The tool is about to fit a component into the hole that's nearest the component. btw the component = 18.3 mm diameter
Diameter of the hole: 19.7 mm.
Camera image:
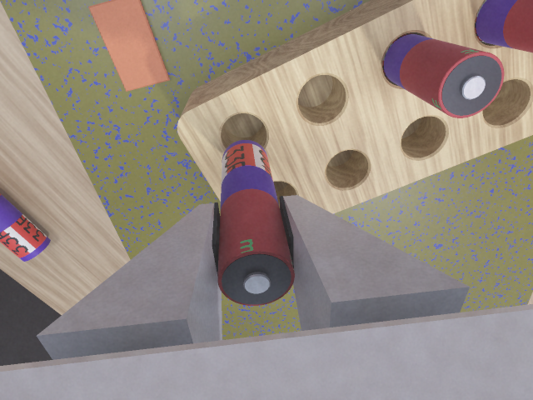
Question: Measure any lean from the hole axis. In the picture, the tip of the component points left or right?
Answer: left
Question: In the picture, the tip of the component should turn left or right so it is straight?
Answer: right
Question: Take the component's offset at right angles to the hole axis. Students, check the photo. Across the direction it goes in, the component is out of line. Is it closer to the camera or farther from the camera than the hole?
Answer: Farther
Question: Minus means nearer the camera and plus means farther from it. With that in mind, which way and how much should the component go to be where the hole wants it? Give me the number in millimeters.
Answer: -5.4 mm
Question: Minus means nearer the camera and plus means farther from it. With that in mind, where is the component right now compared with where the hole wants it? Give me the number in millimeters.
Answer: +5.4 mm
